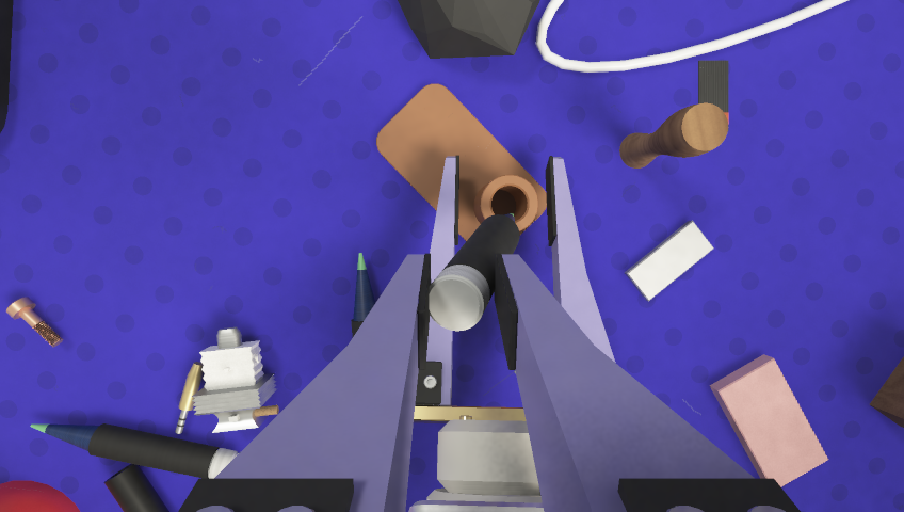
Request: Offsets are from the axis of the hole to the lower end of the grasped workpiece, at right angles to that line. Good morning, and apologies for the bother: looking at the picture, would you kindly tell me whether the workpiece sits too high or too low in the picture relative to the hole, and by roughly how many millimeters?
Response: Too low, by 5 mm
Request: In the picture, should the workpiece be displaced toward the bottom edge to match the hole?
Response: No
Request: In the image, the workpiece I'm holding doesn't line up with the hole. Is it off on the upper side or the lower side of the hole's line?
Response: lower
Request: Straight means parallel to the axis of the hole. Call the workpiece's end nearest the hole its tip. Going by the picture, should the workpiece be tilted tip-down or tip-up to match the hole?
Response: tip-down
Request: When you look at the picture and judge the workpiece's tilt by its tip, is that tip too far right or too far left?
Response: The tip is too far right.
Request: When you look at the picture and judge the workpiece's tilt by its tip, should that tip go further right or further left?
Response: The tip should go further left.
